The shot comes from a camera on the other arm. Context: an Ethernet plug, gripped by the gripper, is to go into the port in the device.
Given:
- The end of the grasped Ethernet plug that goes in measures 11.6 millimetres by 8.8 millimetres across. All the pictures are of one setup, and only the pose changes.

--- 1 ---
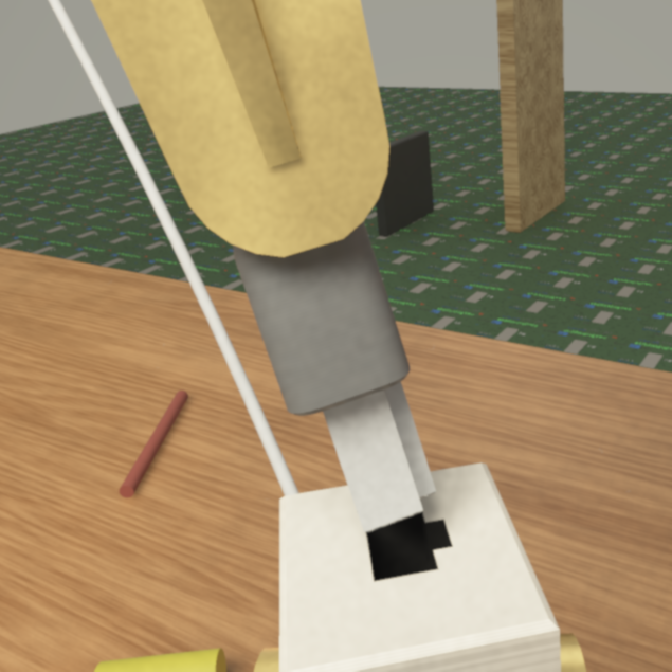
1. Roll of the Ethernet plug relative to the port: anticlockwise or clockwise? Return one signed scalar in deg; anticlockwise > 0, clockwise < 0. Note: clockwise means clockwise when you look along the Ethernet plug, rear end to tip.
3.7
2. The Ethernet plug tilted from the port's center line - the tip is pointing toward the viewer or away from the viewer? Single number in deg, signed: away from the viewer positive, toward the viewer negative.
-10.0
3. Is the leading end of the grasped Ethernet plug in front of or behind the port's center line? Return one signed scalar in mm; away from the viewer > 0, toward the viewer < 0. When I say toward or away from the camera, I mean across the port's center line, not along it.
2
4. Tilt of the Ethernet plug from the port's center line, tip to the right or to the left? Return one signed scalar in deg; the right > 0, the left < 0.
11.1
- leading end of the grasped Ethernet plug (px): (386, 502)
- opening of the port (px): (398, 541)
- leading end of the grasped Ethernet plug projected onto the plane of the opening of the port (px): (390, 531)
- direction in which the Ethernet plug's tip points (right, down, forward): [0.28, 0.94, 0.19]
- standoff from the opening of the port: 4 mm

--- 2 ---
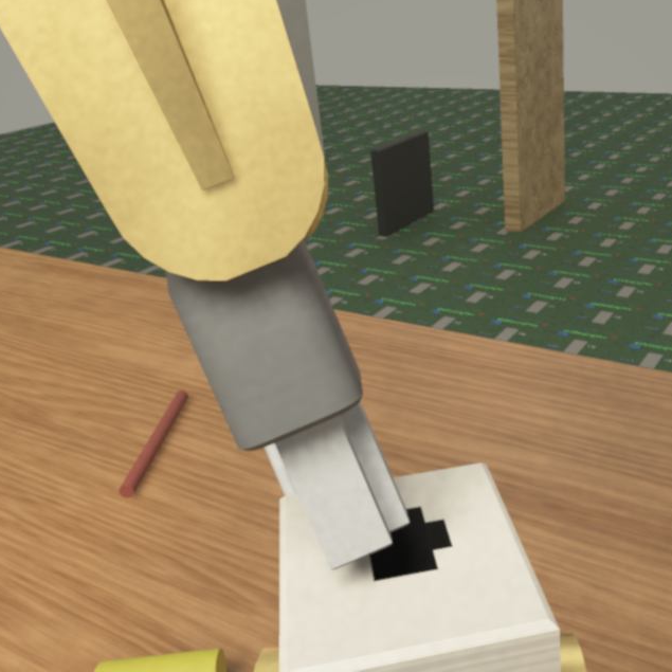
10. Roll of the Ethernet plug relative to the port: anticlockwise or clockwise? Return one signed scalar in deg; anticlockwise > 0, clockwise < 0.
0.0
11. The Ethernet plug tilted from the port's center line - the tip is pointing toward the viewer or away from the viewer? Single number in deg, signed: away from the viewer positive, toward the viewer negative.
-14.6
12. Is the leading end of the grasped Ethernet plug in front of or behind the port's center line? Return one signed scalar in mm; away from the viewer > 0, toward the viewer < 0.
-2
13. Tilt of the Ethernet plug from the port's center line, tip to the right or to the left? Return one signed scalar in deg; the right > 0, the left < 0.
15.8
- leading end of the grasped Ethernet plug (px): (361, 536)
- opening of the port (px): (398, 541)
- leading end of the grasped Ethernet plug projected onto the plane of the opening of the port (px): (364, 560)
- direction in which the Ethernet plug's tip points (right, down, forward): [0.37, 0.92, 0.12]
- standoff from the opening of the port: 3 mm

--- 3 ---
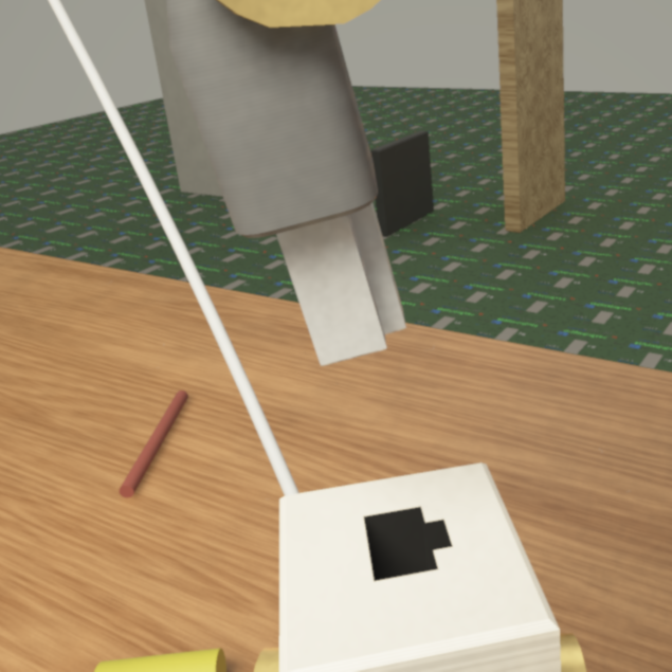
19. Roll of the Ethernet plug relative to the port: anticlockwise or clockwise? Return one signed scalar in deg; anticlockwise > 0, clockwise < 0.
-4.2
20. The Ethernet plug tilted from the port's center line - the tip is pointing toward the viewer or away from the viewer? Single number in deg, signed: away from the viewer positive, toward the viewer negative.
2.7
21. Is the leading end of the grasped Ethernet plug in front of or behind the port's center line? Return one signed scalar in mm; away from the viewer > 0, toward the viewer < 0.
2
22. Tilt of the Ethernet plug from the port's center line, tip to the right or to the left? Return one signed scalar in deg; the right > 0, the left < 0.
9.4
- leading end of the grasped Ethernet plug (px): (353, 333)
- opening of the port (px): (398, 541)
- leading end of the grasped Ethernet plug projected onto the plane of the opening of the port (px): (378, 535)
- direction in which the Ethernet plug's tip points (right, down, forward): [0.23, 0.89, 0.40]
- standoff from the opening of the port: 25 mm

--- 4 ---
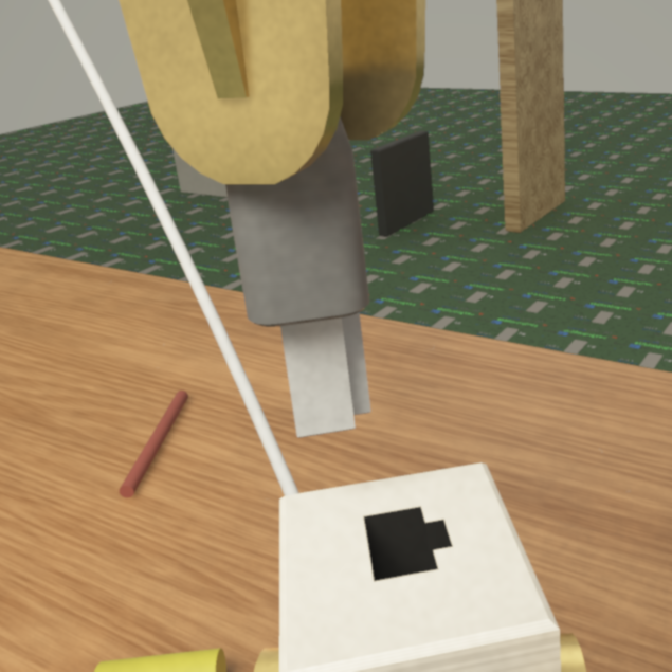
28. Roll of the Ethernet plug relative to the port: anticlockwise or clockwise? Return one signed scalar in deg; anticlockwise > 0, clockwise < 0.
0.4
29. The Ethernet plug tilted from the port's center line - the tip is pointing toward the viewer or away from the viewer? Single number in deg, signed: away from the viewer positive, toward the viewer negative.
0.0
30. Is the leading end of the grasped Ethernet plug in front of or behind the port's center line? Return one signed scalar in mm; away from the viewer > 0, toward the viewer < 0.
13
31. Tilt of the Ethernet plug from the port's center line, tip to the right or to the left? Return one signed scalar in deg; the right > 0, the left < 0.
-0.1
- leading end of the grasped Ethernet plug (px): (323, 411)
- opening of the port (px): (398, 541)
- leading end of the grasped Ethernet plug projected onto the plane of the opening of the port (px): (334, 488)
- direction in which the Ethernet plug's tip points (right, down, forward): [0.07, 0.94, 0.34]
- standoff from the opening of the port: 11 mm

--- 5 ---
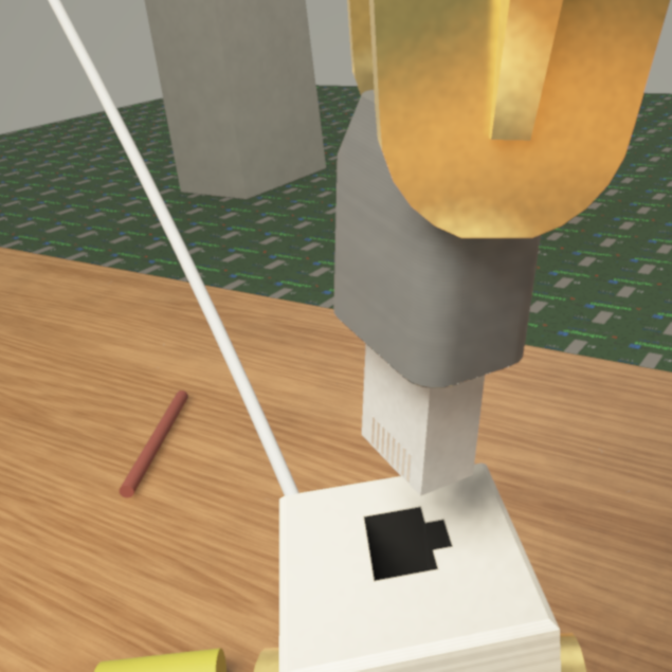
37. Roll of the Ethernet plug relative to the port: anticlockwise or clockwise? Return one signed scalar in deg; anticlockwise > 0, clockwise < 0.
24.8
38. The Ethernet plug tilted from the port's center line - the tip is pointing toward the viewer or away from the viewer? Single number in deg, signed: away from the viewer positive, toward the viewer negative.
7.9
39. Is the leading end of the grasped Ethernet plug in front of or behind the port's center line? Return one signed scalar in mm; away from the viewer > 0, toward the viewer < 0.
-1
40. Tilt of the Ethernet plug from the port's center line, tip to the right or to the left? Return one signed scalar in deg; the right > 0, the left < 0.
-8.1
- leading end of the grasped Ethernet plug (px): (415, 456)
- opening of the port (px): (398, 541)
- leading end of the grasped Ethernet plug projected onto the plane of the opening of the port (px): (424, 541)
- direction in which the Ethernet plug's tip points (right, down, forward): [-0.08, 0.89, 0.45]
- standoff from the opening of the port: 11 mm

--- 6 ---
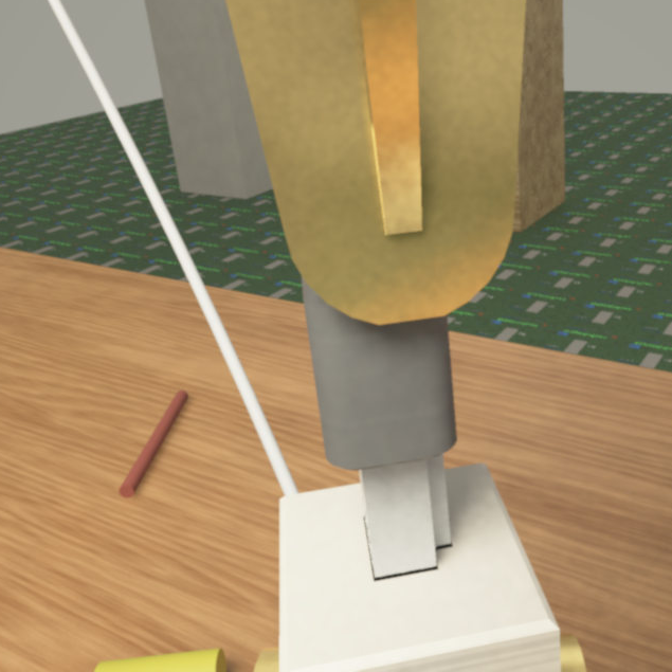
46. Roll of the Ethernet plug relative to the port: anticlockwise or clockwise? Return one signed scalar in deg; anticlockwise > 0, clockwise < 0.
0.0
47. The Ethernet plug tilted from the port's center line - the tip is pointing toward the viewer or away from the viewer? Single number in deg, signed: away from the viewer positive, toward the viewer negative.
0.0
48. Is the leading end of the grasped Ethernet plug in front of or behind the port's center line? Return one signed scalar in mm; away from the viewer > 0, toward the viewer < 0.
0
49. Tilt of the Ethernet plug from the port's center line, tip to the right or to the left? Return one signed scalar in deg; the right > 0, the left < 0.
0.0
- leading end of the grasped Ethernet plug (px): (398, 540)
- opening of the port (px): (398, 541)
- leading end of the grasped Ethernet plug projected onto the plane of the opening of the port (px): (398, 541)
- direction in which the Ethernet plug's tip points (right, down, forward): [0.07, 0.94, 0.34]
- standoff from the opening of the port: 0 mm

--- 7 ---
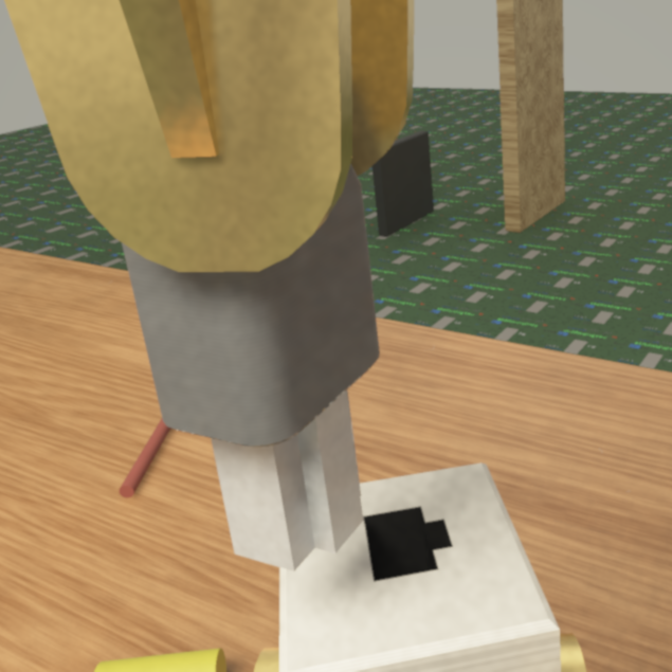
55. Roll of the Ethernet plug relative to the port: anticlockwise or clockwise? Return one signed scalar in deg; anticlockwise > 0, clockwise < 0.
-36.0
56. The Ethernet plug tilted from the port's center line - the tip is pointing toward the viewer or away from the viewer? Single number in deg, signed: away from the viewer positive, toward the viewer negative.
2.6
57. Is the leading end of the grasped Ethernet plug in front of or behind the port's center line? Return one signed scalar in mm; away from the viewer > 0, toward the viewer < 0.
-9
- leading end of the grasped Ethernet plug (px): (301, 525)
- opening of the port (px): (398, 541)
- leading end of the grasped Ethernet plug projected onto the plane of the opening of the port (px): (315, 614)
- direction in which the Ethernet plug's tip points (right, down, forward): [0.07, 0.92, 0.38]
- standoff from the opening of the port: 11 mm

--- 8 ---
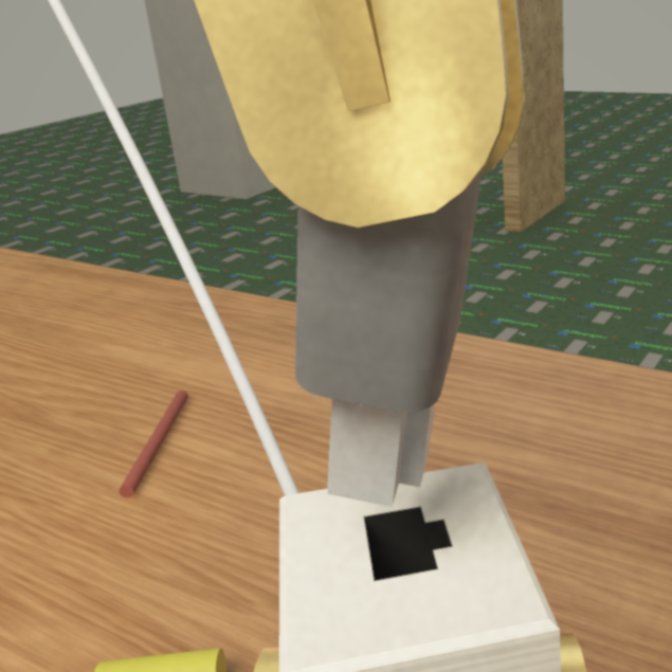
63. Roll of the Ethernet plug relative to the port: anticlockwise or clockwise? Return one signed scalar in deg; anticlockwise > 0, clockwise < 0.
-19.5
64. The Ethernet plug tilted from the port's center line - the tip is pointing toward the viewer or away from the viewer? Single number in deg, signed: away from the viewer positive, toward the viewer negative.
13.9
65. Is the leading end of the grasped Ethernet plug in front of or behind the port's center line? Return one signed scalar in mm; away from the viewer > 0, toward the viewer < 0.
-2
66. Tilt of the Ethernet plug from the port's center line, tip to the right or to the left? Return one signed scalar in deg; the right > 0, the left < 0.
-8.8
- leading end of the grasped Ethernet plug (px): (373, 462)
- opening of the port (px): (398, 541)
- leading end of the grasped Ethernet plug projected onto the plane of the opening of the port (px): (384, 554)
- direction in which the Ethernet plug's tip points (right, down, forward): [-0.11, 0.84, 0.53]
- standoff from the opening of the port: 12 mm
